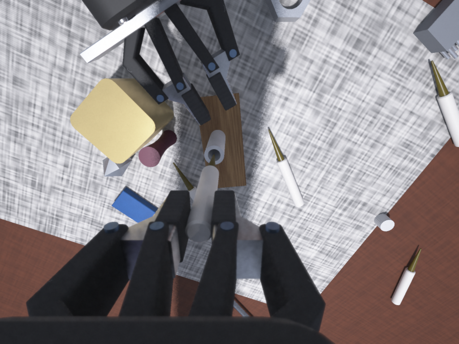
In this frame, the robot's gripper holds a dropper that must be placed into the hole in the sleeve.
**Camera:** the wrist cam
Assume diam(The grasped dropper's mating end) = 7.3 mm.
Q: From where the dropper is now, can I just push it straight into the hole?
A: Yes. It's lined up and straight, so guide it straight in.
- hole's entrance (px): (214, 155)
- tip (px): (213, 155)
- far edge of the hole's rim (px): (212, 161)
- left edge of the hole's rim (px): (207, 153)
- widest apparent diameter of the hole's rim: 13 px
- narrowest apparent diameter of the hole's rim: 12 px
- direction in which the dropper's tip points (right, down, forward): [0.00, -0.40, 0.92]
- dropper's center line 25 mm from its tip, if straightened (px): (211, 166)
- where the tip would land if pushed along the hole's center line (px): (214, 154)
